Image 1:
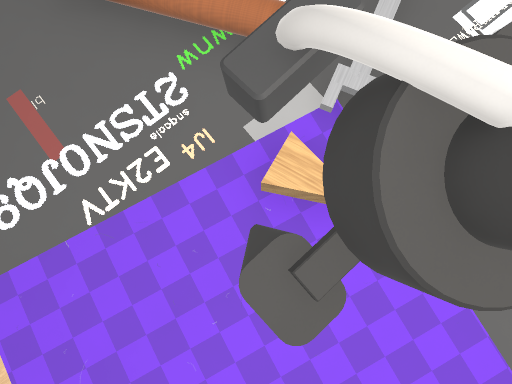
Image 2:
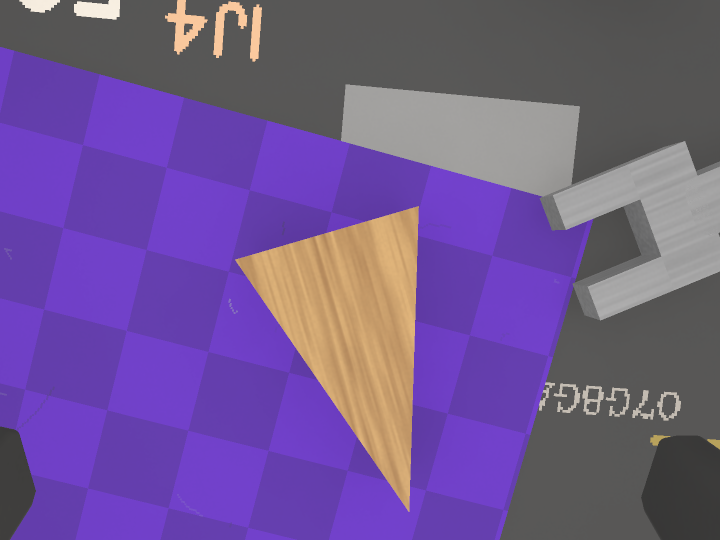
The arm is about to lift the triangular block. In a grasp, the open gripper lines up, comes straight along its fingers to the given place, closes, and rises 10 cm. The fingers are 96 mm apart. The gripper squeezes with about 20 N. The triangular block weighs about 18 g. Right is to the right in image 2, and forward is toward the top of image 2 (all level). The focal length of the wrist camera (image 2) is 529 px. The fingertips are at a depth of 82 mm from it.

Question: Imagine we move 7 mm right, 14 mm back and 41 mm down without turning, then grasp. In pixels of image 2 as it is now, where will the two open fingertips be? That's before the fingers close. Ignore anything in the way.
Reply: (168, 446) and (579, 452)

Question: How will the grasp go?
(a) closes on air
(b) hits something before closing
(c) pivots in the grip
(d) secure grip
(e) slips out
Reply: d

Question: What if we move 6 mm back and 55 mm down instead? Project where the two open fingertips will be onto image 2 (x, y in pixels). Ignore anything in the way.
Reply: (157, 393) and (529, 399)

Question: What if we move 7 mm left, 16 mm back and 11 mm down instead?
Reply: (29, 524) and (572, 529)

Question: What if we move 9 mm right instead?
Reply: (84, 462) and (703, 469)

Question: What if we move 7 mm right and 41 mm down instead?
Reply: (167, 386) and (579, 392)
